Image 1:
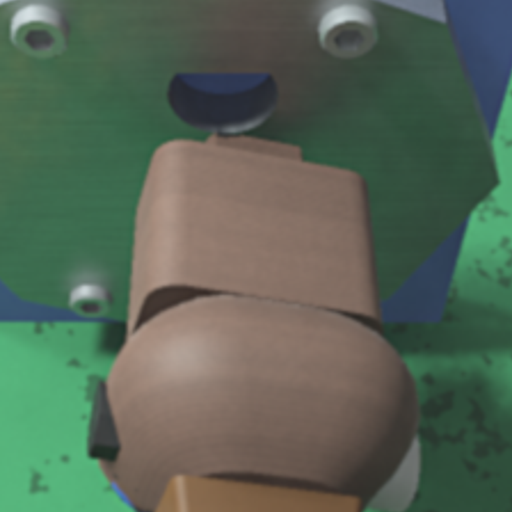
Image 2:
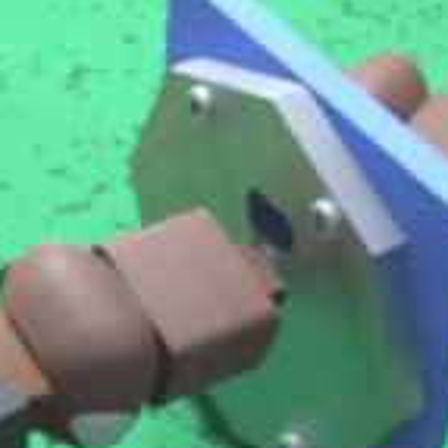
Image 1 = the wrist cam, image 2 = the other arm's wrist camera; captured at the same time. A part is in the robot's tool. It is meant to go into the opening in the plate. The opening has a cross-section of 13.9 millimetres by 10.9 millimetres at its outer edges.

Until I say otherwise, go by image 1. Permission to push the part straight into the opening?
Not yet. Swing the part's back end 4 degrees to the far side, pivoting on its tip. Twist it 15 degrees counterclockwise, as seen from its back end. Shift the part 3.4 mm left and 8.4 mm to the near side. Then guide it straight in.
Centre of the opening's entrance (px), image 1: [222, 95]
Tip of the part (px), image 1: [250, 158]
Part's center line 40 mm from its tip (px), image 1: [253, 429]
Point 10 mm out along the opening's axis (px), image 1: [222, 156]
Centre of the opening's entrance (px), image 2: [270, 221]
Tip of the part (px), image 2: [263, 275]
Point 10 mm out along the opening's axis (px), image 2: [223, 241]
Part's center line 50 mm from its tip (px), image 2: [15, 368]
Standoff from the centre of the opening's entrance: 3.1 mm
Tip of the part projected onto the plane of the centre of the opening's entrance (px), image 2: [277, 269]
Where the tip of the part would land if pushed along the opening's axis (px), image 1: [250, 140]

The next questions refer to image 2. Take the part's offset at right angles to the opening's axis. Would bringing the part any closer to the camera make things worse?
No

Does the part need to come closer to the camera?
Yes.
